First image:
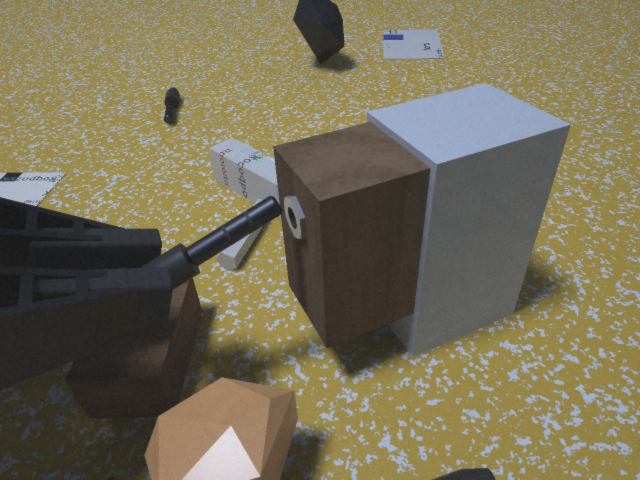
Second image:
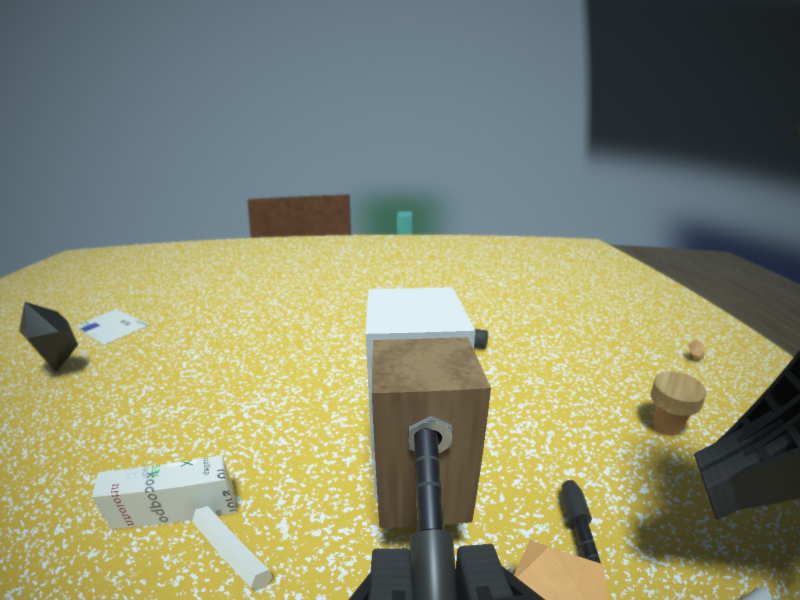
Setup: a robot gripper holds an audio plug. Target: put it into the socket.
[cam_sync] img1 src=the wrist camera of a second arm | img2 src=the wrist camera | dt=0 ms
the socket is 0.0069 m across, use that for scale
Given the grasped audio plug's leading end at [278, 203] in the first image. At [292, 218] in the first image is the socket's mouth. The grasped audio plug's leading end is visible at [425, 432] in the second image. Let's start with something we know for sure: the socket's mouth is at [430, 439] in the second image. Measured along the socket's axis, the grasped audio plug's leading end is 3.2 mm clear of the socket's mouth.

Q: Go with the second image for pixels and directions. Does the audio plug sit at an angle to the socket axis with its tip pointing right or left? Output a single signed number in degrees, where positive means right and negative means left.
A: +5
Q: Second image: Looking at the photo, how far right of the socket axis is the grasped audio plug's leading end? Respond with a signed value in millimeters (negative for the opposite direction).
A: -1.1
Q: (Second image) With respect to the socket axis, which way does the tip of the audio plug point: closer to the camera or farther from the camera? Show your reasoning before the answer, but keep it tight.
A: Tip at [425, 432]
30 mm back along its center line: [431, 535]
If it were straight, that would be at [438, 514]
The difference has a component of 26.7 px farther from the camera
At about 2.58 px/mm, that's 26.7 / 2.58 = 10.3 mm
Its tail end leans asin(10.3 / 30) = 20° that way, so its tip points closer to the camera
Answer: closer
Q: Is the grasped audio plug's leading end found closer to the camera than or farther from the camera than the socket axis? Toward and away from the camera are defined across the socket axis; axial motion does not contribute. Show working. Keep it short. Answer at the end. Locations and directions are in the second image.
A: The second image: tip at [425, 432], socket at [430, 439]
The first image: tip at [278, 203], socket at [292, 218]
Let g be the gap along the axis, d the offset away from the second image's camera, and s the offset to the right in the second image
s ≈ -1.1 mm
In the second image it looks -2.1 mm out along the axis: 0.64 g + 0.77 d + 0.01 s = -2.1
In the first image it looks 2.6 mm out along the axis: 0.96 g + 0.13 d - 0.23 s = 2.6
Solving: g = 3.2 mm, d = -5.3 mm
Answer: closer
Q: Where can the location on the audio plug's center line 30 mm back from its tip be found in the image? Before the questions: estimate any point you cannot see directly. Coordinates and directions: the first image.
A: [189, 258]
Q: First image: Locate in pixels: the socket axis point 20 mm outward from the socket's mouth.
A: [227, 237]
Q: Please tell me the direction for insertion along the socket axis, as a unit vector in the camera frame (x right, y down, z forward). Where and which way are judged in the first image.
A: [0.91, -0.29, 0.30]
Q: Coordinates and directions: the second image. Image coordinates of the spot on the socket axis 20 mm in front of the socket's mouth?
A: [439, 487]
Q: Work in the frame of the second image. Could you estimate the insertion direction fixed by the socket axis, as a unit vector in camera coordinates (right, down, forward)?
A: [-0.05, -0.34, 0.94]
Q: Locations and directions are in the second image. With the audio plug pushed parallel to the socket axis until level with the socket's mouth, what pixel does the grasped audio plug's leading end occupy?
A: [424, 425]
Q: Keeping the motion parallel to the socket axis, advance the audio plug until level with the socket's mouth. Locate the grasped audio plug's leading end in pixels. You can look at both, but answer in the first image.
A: [288, 200]
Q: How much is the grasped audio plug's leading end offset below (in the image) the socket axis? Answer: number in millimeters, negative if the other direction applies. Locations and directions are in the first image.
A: -5.3
